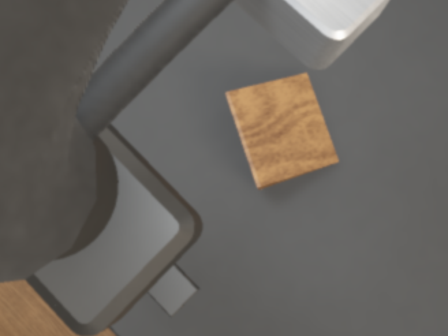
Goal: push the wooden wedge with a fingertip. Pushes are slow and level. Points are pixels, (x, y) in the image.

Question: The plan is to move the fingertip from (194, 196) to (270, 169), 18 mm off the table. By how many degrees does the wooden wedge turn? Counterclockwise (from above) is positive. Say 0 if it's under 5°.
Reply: 25
